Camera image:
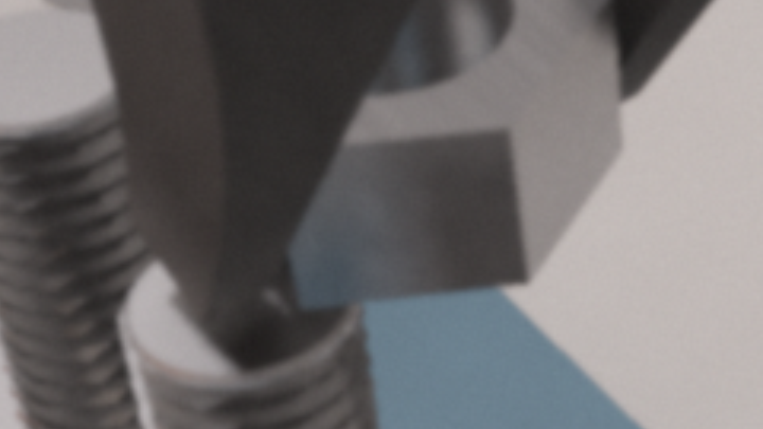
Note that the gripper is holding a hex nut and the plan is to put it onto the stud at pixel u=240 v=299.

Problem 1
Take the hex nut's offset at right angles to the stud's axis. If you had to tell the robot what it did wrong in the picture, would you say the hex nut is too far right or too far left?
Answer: I'd say it's too far right.
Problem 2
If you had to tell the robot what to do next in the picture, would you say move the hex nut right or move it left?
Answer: I'd say move it left.
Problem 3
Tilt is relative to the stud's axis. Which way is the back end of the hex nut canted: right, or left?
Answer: It's canted left.
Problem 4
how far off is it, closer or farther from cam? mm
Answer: farther, 7.9 mm
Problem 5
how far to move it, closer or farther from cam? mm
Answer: closer, 7.9 mm
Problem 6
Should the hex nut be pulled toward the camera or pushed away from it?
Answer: pulled
